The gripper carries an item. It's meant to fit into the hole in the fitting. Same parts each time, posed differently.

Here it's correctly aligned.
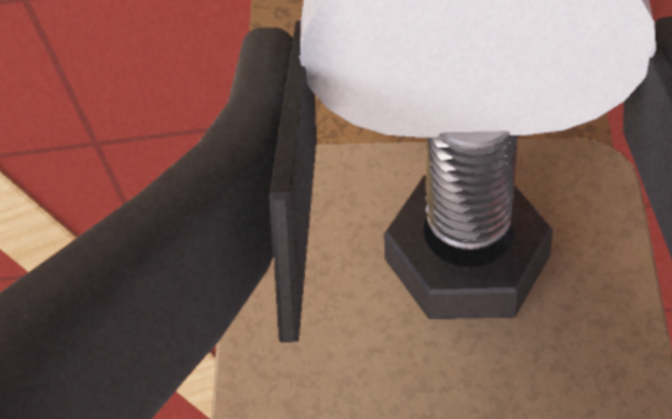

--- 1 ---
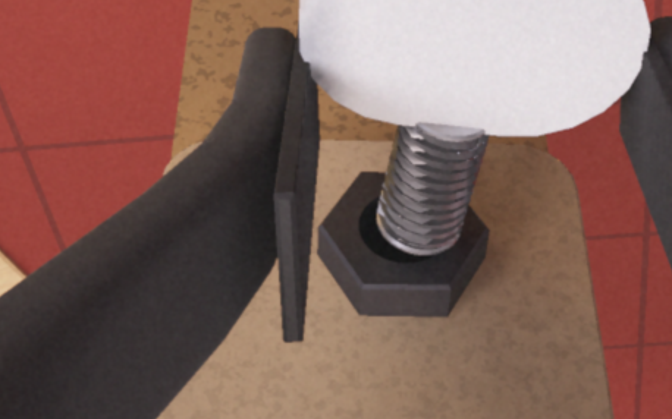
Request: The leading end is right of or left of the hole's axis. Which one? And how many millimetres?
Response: Right, 2 mm
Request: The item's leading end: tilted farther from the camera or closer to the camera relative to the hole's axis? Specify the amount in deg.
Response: Closer, 4.5°
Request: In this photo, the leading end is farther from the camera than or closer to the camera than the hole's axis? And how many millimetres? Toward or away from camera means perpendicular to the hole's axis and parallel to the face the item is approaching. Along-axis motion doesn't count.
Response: 0 mm
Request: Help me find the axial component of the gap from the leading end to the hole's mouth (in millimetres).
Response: 1 mm

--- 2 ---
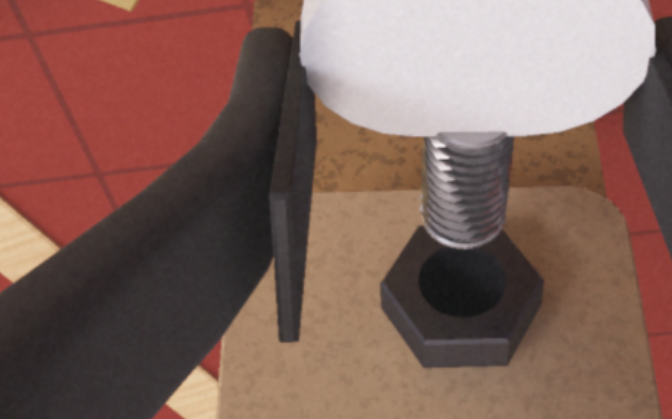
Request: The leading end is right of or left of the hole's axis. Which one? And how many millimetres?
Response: 0 mm
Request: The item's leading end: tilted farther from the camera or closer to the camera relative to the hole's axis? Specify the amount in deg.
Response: 0.0°
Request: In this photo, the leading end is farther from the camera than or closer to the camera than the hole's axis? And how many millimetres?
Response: Farther, 1 mm
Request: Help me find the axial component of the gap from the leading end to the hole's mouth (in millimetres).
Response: 11 mm

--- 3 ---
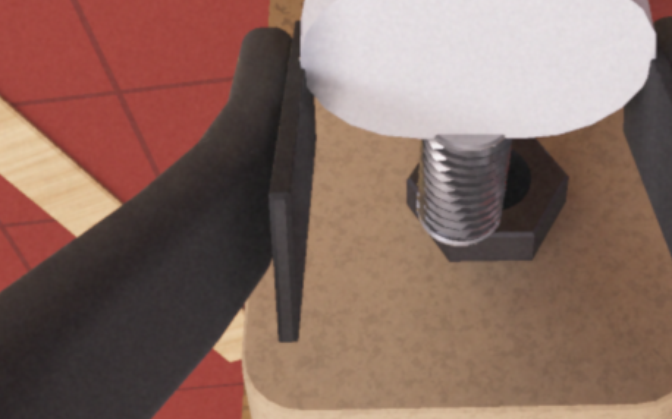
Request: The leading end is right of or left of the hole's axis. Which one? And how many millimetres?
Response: Left, 3 mm
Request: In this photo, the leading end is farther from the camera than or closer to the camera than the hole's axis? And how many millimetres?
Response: Closer, 8 mm
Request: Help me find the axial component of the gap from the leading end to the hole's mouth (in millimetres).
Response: 3 mm
